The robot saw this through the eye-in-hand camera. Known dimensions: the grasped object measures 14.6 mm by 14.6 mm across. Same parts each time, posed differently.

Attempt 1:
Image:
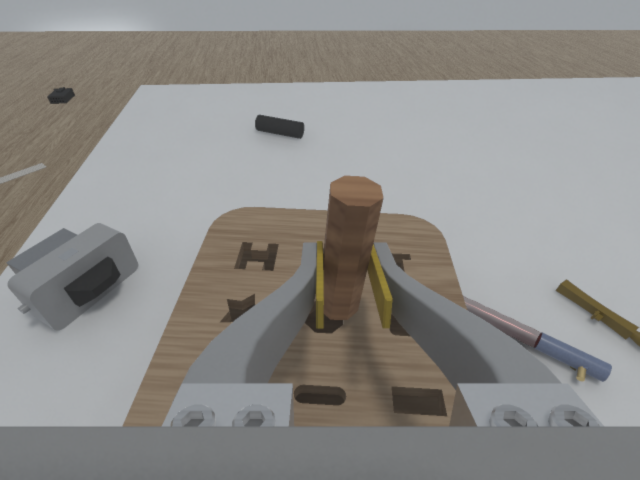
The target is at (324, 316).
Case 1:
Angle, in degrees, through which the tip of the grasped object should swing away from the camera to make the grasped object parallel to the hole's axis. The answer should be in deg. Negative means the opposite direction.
0
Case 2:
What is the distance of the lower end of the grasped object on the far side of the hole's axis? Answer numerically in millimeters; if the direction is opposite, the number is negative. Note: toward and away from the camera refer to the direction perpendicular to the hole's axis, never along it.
1

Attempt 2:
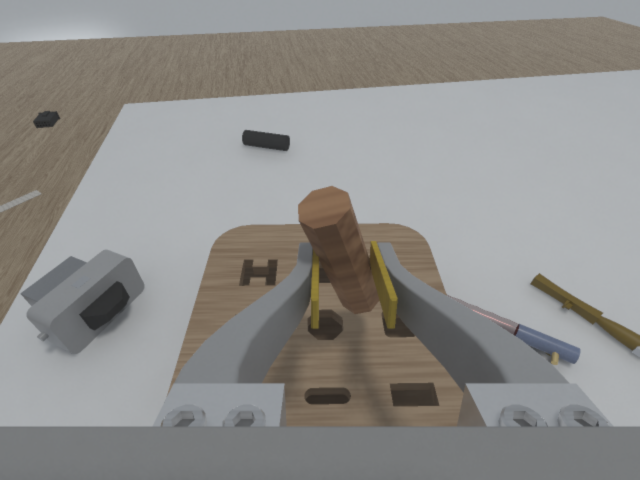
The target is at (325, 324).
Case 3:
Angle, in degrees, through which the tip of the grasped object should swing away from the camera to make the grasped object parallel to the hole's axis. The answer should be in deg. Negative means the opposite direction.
-11
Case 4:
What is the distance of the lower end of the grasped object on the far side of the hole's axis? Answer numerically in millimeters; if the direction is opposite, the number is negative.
-1

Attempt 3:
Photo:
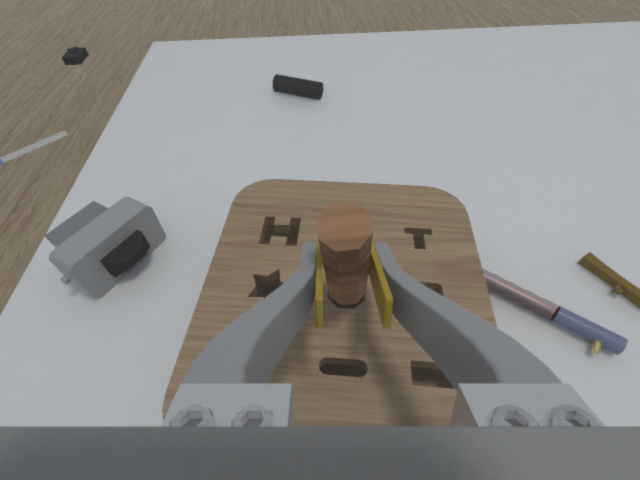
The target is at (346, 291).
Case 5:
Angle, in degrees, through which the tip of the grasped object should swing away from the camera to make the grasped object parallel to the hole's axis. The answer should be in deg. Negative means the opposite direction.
-15
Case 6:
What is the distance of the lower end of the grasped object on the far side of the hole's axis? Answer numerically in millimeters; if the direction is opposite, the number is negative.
0

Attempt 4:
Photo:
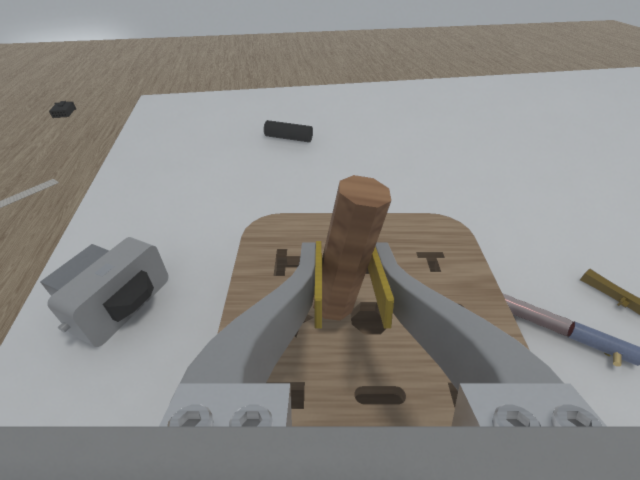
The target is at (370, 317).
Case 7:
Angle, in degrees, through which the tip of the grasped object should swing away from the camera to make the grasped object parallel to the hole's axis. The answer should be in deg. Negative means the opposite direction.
1
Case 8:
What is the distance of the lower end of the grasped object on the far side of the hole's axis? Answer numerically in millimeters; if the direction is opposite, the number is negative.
-2

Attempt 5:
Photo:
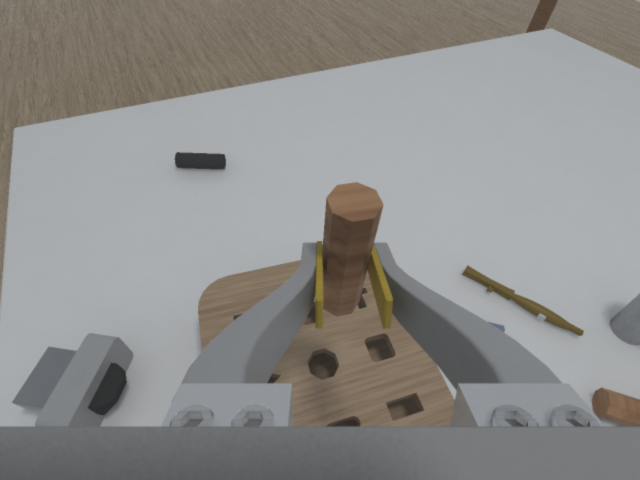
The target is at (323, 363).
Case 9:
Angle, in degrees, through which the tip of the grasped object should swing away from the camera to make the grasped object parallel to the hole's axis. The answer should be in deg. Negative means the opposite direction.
0
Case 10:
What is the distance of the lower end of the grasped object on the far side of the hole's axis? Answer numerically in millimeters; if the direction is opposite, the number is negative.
2

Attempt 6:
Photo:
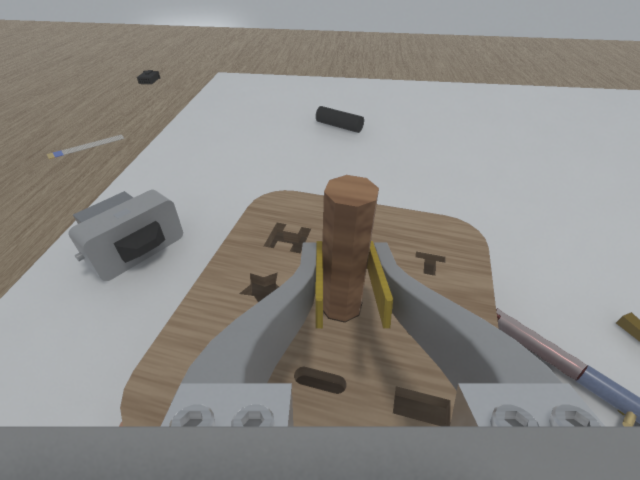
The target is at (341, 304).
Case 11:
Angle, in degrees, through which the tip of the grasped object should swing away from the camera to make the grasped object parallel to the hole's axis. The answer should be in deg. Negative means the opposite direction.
0
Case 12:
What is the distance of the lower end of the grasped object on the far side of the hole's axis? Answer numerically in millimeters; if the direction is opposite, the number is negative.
0

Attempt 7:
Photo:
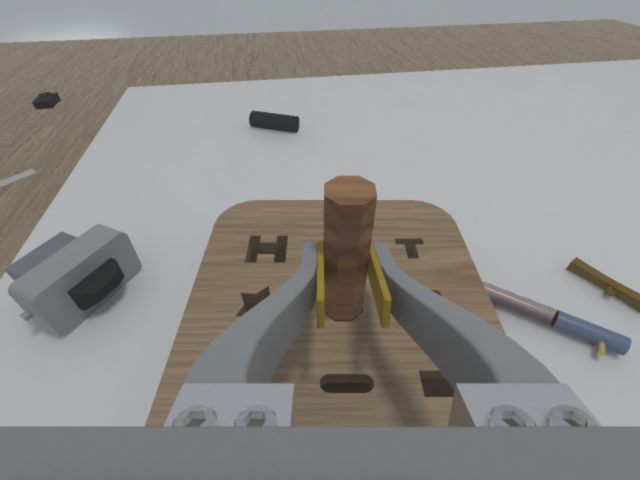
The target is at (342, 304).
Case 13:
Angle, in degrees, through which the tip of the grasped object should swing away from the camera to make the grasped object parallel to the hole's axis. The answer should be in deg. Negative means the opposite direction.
0
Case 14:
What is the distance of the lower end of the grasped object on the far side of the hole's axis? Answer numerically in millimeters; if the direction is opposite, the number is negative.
0

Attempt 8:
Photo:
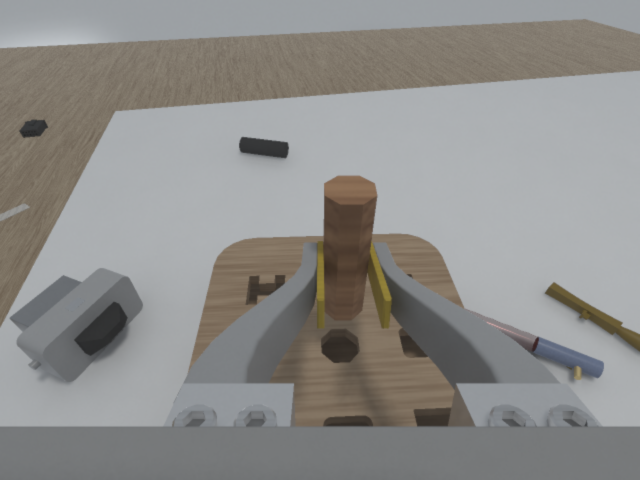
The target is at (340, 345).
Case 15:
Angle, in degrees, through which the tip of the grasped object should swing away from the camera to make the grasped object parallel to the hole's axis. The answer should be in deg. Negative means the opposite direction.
0
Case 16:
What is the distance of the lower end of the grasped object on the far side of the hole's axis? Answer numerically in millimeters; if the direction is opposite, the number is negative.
5
